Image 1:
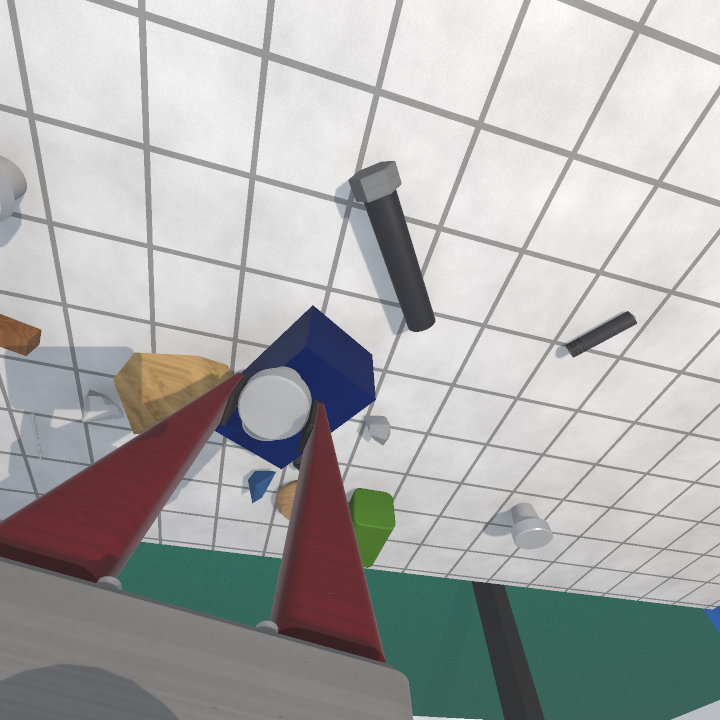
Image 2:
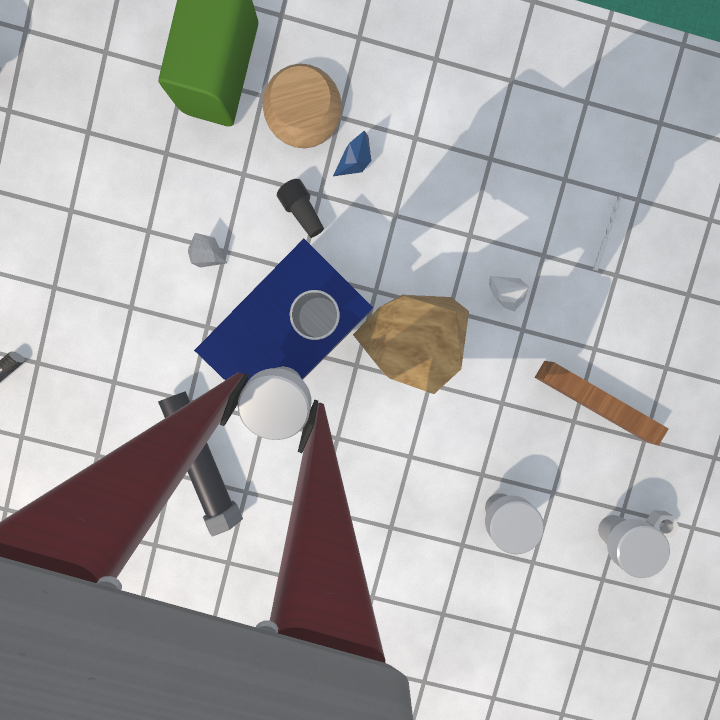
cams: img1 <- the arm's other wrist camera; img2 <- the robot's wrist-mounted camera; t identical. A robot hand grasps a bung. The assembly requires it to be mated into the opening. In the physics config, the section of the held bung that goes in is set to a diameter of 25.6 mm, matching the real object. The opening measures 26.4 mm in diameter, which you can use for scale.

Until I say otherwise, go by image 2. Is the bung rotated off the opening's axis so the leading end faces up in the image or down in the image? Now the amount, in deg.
16 deg up

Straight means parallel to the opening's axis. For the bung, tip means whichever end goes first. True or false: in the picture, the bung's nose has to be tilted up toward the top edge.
False

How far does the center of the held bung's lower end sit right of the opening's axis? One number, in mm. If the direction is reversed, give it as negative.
-17.2

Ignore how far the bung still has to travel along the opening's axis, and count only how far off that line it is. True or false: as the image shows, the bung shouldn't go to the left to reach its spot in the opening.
True

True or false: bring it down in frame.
False
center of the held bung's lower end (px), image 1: (283, 383)
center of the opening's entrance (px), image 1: (264, 425)
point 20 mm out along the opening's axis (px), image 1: (259, 449)
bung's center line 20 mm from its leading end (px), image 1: (277, 398)
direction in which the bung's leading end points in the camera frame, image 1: [-0.02, -0.33, 0.94]
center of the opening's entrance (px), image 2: (314, 314)
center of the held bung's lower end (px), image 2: (283, 384)
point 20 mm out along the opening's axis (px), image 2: (310, 312)
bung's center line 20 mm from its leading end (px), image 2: (277, 398)
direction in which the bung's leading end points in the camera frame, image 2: [-0.02, -0.33, 0.94]
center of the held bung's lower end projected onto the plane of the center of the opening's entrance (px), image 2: (285, 382)
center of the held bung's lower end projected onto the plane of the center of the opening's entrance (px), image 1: (285, 377)

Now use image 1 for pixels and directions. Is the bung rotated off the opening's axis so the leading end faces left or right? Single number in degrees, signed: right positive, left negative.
5

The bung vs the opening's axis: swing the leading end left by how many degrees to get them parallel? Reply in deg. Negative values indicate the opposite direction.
5
